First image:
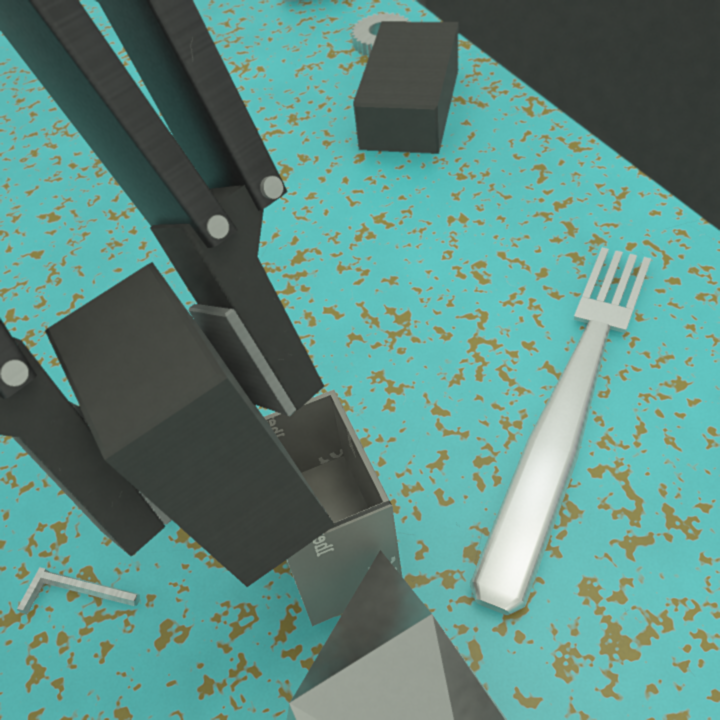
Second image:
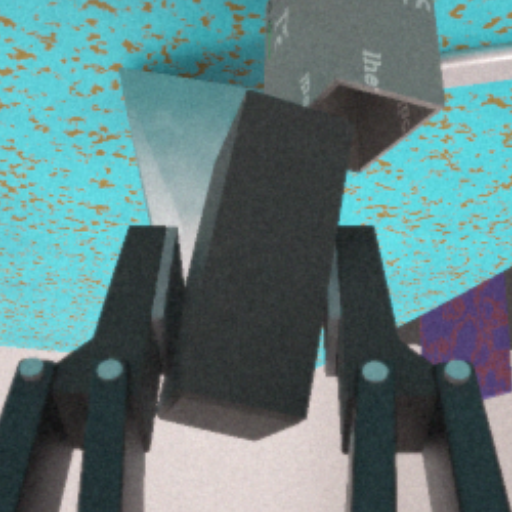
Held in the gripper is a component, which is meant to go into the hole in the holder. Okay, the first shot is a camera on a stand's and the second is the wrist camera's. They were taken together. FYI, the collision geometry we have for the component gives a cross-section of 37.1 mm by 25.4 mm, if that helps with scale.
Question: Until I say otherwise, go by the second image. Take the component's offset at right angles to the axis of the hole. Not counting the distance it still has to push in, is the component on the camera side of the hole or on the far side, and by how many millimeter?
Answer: On the camera side, 1.2 mm.
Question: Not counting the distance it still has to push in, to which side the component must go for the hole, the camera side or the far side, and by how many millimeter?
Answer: To the far side, 1.2 mm.
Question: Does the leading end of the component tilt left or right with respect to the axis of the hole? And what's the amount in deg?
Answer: 9.6 degrees right
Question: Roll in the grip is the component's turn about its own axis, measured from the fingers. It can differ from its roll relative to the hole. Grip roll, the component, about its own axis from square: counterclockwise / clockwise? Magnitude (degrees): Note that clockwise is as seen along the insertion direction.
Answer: 16.1 degrees clockwise
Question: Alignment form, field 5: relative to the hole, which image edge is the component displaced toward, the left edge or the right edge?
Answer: Left edge
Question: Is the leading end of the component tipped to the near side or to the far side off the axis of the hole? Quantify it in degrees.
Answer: 4.3 degrees to the far side
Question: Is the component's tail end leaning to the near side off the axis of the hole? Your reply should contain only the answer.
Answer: Yes
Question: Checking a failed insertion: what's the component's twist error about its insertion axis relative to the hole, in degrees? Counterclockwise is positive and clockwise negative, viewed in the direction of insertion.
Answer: 8.5°
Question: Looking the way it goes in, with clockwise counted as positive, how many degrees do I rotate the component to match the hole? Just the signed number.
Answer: +8.5
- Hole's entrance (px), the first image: [310, 463]
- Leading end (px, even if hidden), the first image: [259, 501]
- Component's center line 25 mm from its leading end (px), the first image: [220, 457]
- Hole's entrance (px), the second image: [349, 132]
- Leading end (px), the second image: [280, 140]
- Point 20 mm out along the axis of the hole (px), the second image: [352, 207]
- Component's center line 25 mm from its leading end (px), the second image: [261, 232]
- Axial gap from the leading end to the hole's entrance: 2.5 mm
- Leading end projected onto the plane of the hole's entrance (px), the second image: [280, 130]
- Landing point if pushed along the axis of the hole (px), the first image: [261, 506]
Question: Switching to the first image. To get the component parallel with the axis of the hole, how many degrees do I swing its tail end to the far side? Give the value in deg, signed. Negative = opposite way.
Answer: 1.2
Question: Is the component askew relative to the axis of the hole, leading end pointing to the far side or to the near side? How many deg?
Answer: 1.2 degrees to the far side
